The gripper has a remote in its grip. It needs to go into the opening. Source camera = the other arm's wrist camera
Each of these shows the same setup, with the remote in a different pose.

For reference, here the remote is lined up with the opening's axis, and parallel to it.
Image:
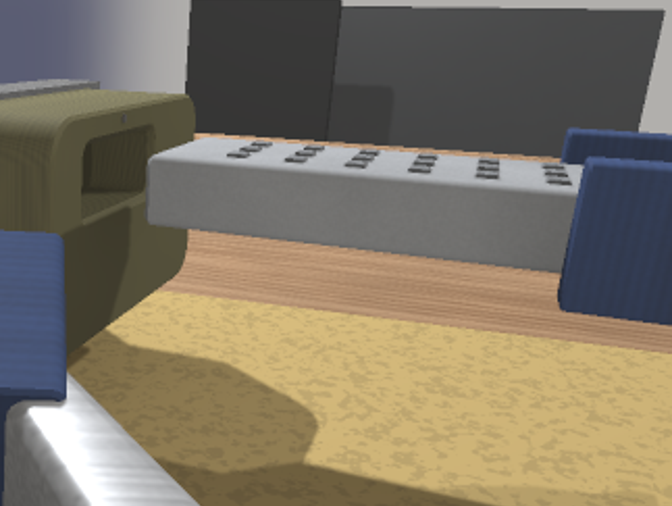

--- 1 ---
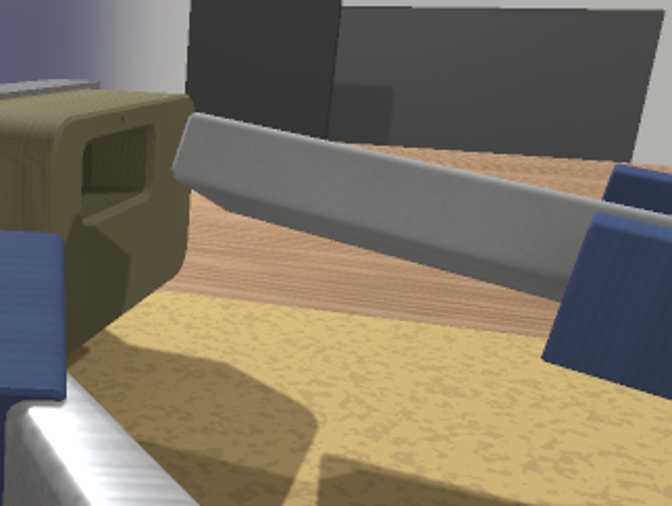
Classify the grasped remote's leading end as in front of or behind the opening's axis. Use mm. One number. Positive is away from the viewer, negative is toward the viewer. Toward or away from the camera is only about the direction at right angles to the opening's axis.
8
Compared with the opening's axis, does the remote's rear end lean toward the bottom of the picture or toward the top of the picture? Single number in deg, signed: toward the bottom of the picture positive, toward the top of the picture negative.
8
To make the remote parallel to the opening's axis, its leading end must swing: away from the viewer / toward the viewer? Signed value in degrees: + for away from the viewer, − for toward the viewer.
-7
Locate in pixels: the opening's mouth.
(121, 172)
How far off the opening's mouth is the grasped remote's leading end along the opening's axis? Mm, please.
19 mm

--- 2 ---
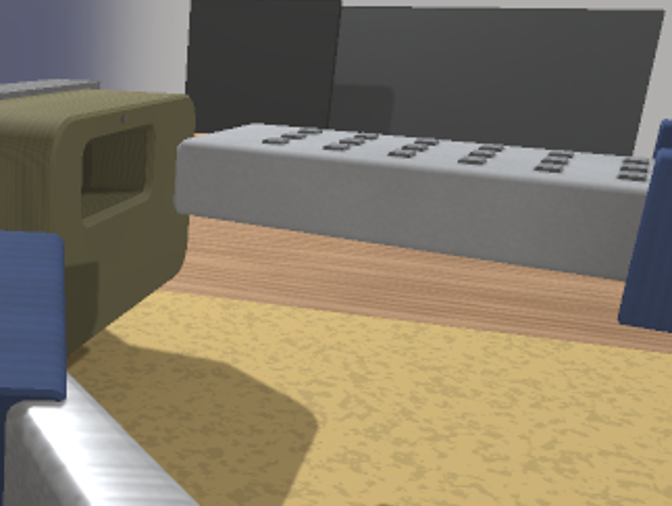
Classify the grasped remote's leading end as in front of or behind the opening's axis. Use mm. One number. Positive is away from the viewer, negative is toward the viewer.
-7
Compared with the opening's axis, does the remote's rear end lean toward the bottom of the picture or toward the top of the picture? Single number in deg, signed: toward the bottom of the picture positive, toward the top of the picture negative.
2
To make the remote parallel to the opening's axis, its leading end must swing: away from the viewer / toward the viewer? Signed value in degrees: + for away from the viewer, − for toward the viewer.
-8
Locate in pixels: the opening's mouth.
(121, 172)
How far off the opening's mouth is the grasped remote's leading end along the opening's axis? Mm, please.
25 mm

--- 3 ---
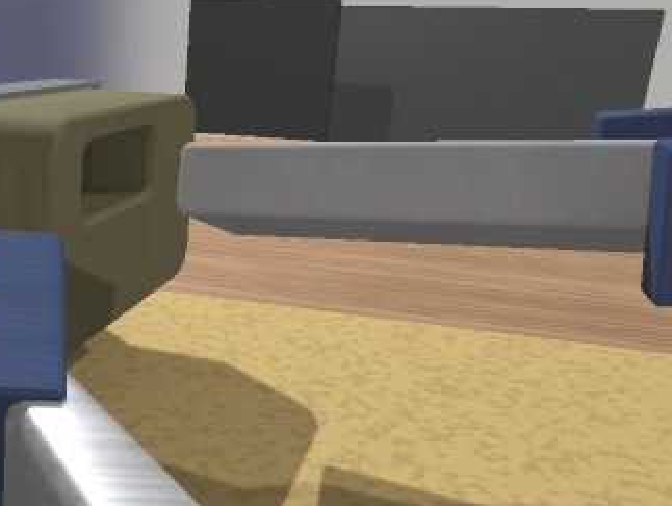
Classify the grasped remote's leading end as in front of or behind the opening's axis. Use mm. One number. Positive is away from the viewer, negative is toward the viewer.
0
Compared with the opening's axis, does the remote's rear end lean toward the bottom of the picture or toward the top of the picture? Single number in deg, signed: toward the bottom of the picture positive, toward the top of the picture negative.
-4
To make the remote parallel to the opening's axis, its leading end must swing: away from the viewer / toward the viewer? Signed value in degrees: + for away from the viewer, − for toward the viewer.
-4
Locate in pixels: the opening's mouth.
(121, 172)
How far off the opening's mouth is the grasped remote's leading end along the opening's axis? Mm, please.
22 mm

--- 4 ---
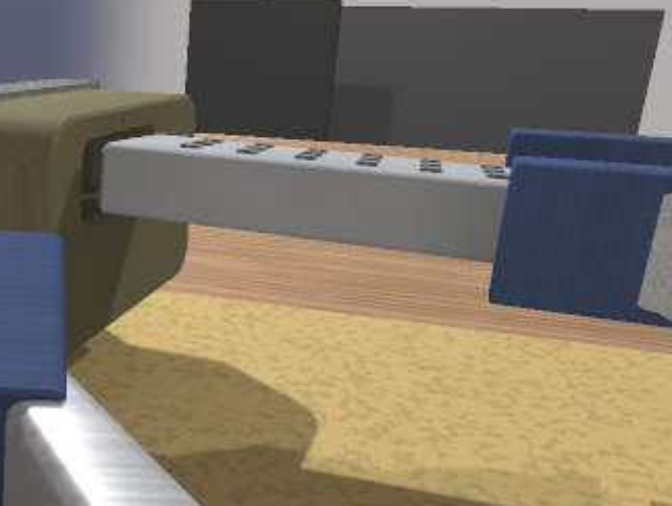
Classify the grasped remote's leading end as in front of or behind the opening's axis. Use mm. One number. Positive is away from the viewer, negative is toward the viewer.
-3
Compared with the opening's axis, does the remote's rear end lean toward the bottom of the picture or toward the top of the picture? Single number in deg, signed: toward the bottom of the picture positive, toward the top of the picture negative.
1
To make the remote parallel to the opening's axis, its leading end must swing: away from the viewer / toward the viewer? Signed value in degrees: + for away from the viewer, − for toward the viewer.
4
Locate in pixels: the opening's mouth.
(121, 172)
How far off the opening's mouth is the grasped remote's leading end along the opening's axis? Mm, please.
3 mm

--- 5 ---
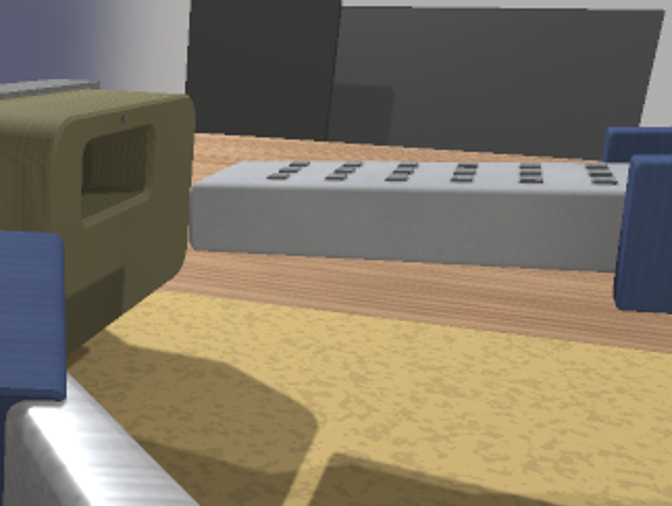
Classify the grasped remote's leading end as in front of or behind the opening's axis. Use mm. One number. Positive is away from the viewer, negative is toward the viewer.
6
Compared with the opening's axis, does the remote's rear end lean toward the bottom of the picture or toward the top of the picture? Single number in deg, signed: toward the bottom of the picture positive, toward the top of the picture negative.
-4
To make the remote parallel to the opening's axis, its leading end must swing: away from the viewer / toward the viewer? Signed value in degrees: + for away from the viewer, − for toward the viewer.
-2
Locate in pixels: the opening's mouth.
(121, 172)
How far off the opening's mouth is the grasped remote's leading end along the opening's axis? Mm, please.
22 mm
